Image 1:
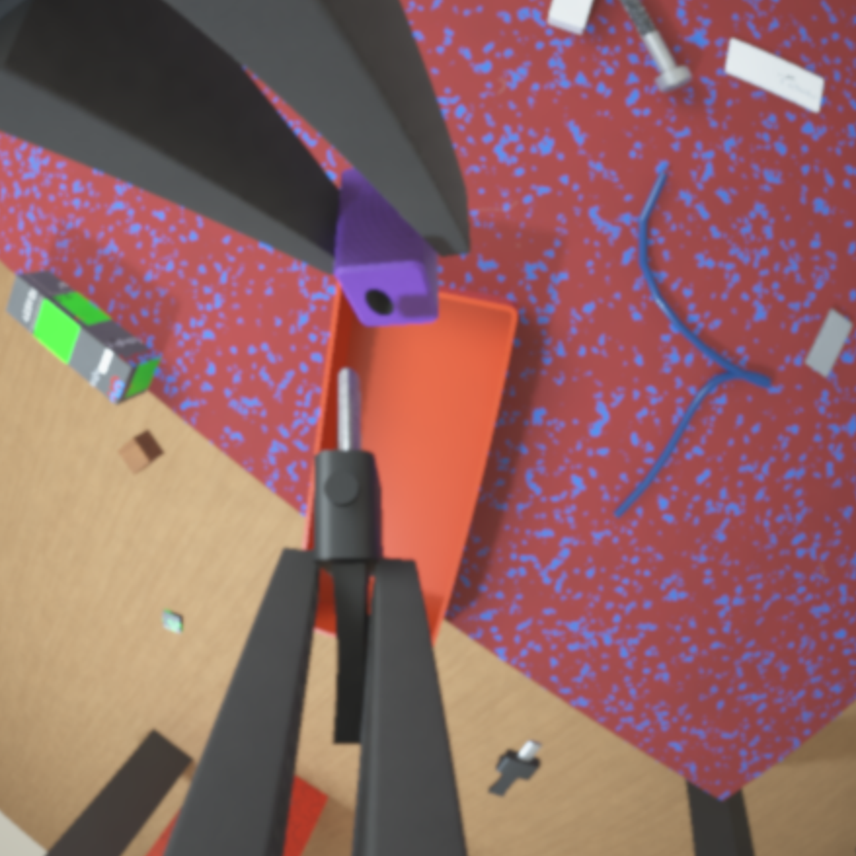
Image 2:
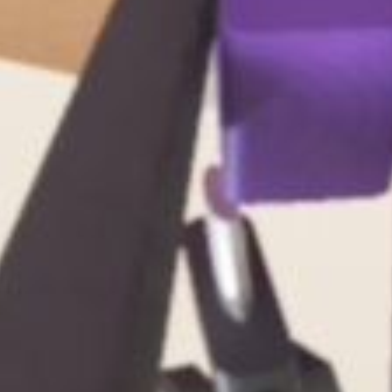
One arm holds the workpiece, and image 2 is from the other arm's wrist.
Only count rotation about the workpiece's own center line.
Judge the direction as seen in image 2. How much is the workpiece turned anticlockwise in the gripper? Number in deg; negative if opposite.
-7.3
